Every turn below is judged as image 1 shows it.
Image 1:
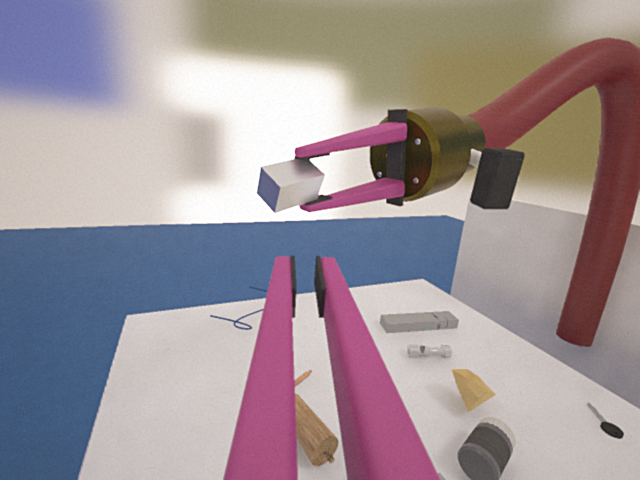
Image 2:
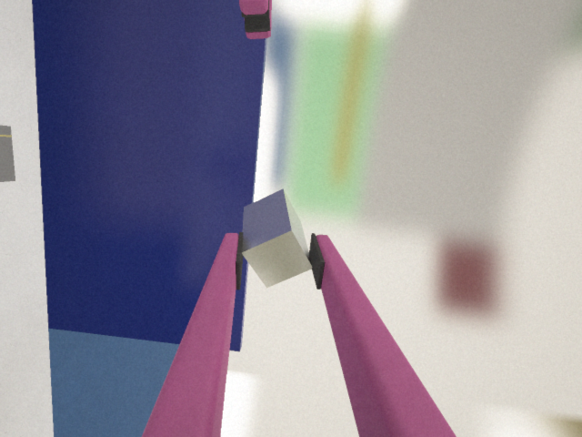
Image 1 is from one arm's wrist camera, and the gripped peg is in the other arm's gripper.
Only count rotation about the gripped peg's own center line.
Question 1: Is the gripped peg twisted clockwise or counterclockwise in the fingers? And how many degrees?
Clockwise, 29°

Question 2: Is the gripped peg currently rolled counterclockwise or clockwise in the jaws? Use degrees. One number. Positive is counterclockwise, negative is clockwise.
-29
